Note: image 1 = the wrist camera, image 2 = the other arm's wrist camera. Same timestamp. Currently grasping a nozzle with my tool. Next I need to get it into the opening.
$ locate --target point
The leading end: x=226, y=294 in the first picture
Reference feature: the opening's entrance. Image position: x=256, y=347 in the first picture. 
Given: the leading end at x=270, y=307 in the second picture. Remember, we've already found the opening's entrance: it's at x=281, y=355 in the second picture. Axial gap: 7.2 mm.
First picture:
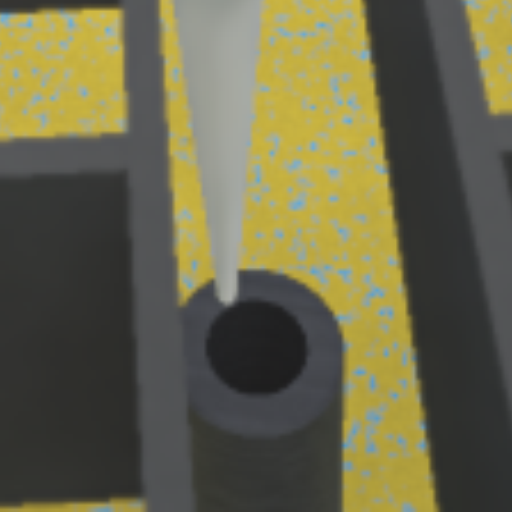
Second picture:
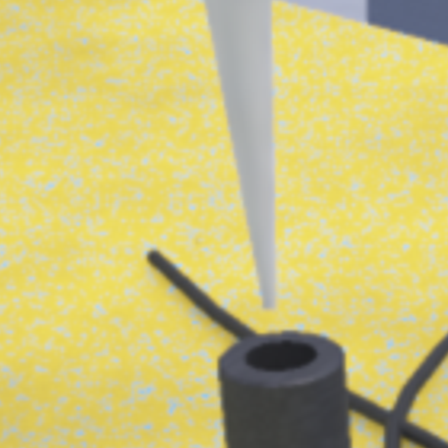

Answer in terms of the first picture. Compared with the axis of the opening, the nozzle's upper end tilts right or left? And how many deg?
0.6° left

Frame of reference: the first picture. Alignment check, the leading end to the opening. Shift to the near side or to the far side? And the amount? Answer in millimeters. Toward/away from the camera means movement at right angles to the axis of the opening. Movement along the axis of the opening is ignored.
0.4 mm to the far side

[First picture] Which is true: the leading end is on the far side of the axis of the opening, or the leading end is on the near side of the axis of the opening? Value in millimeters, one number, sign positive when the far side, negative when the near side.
-0.4
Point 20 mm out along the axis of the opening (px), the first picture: x=255, y=185
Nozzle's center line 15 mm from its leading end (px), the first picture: x=222, y=169
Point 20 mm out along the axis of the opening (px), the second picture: x=266, y=194
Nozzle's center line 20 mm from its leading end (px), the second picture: x=252, y=140
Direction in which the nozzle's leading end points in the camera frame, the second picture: [-0.01, 0.90, 0.44]
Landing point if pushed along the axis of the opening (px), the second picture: x=275, y=364
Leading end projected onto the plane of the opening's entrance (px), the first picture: x=227, y=350
